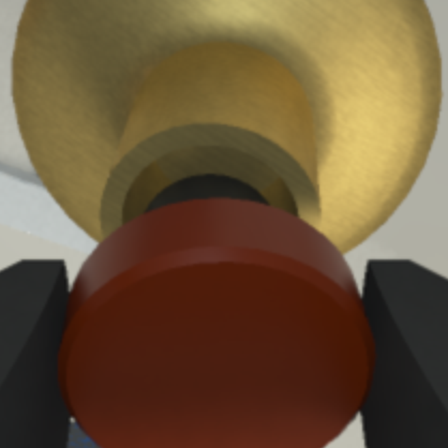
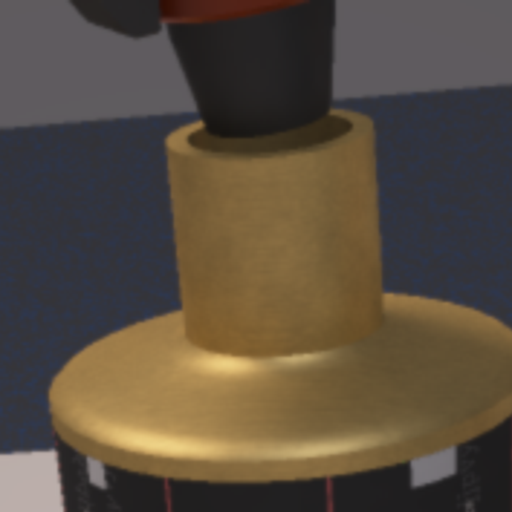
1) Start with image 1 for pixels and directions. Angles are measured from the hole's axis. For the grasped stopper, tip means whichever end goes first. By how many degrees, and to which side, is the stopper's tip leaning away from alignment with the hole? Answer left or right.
6 degrees, left
